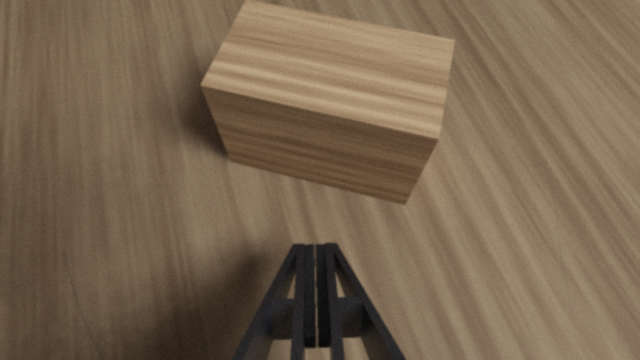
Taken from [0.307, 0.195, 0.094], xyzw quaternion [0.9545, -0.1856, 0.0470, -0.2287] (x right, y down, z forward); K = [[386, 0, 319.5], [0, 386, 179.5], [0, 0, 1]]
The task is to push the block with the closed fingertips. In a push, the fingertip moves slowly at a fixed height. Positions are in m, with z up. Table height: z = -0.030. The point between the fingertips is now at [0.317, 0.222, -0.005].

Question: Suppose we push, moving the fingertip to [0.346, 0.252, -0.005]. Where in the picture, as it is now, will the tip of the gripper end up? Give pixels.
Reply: [364, 128]

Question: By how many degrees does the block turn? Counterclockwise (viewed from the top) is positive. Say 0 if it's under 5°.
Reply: 16

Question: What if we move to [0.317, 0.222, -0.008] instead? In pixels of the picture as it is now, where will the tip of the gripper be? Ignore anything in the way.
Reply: [315, 252]

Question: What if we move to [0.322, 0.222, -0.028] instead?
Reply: [329, 266]
